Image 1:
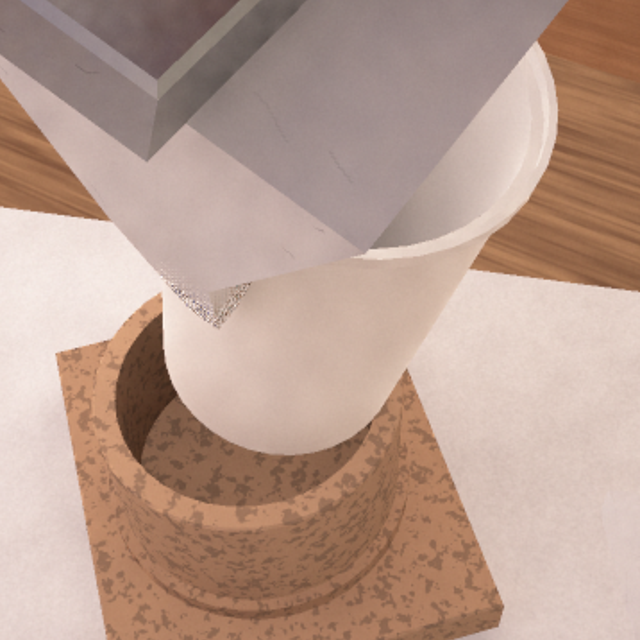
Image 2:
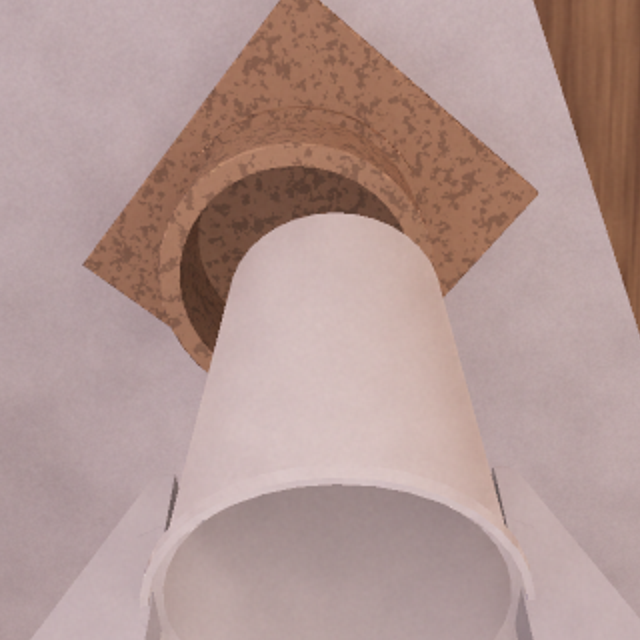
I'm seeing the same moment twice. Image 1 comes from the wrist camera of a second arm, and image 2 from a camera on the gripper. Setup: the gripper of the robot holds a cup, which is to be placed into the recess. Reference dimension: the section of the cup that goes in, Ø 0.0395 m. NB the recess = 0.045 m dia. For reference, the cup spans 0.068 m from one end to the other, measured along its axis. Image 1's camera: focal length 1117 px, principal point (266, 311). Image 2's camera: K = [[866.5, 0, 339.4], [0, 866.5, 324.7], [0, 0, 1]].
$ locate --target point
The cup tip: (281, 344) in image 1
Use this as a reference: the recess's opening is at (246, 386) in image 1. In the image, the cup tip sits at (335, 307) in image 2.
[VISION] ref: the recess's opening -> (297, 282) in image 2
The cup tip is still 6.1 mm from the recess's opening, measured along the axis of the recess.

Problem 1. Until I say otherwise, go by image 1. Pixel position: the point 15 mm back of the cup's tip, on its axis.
(293, 301)

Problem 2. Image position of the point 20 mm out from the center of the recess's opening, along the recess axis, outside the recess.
(235, 317)

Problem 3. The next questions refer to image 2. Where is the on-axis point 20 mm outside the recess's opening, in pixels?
(294, 322)

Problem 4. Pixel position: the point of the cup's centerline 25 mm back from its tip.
(335, 393)

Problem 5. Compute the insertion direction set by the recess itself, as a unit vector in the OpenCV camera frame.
[-0.02, -0.38, 0.92]

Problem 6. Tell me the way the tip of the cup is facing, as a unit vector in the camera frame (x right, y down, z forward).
[-0.01, -0.58, 0.82]

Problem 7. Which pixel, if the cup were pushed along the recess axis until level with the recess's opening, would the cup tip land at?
(334, 295)

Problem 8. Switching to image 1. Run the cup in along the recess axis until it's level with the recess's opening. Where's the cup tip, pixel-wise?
(283, 364)

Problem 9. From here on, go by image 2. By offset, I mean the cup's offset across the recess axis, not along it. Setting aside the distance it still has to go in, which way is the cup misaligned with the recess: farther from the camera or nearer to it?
Farther

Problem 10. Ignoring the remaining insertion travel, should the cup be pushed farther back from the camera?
No.

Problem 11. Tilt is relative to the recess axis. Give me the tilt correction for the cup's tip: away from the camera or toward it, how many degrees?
Away from the camera, 13°

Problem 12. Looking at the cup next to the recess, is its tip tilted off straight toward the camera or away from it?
Its tip is tilted off toward the camera.

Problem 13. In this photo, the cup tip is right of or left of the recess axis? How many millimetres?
7.2 mm right

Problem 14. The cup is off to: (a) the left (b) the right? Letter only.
b

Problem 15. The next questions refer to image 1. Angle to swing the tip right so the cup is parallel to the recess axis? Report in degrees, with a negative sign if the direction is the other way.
+9
